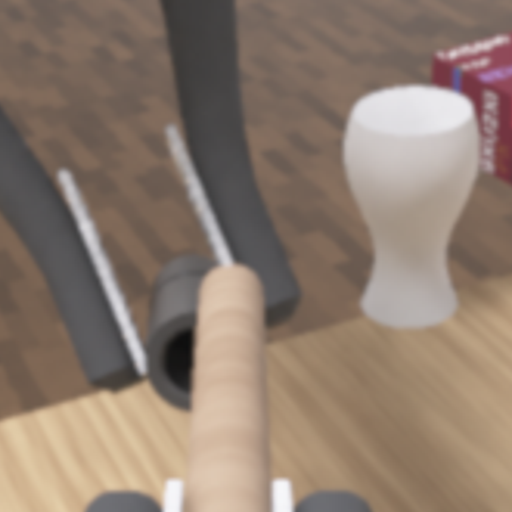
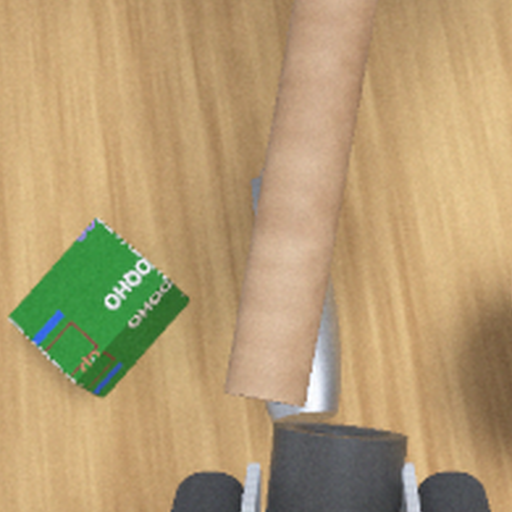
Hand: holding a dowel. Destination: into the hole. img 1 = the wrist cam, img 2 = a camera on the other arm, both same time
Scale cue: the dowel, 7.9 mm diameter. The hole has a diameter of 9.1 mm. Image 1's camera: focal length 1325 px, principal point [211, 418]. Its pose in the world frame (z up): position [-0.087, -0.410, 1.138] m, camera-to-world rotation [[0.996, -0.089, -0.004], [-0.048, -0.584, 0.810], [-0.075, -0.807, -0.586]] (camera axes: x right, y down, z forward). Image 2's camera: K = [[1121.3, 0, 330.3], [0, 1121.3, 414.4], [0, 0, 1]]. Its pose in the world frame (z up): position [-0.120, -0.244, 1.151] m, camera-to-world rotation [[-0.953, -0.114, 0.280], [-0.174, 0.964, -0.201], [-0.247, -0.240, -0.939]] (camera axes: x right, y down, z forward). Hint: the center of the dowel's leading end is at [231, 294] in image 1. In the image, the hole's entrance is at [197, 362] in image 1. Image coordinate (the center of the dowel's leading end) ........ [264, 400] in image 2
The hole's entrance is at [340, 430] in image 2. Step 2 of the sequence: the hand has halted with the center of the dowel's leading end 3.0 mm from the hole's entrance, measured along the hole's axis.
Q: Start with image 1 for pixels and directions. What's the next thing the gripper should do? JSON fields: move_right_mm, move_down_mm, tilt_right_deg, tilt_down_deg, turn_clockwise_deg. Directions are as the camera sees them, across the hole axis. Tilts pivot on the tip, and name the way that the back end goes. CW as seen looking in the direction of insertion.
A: {"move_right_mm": -4.3, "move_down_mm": 9.8, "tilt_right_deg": 2, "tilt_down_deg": -7, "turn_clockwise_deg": 0}
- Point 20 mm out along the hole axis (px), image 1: [199, 411]
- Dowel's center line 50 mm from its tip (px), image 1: [229, 482]
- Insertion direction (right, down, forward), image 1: [-0.02, -0.32, 0.95]
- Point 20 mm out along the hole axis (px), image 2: [359, 233]
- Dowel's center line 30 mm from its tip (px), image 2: [320, 89]
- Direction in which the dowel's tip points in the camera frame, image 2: [-0.18, 0.98, -0.01]
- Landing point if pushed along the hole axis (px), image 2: [261, 430]
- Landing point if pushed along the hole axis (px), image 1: [230, 289]
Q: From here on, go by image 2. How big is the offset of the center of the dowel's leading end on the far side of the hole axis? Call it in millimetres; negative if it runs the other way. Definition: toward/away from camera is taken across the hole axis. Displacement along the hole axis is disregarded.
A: -7.4
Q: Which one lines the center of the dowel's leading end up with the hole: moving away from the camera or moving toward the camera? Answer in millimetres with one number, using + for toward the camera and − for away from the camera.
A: -7.4
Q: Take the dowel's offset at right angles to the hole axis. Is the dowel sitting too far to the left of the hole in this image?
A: Yes
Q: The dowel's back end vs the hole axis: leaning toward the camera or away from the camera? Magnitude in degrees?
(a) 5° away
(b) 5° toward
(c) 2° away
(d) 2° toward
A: a
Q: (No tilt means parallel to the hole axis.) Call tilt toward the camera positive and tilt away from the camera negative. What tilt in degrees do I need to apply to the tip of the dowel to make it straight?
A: -5°
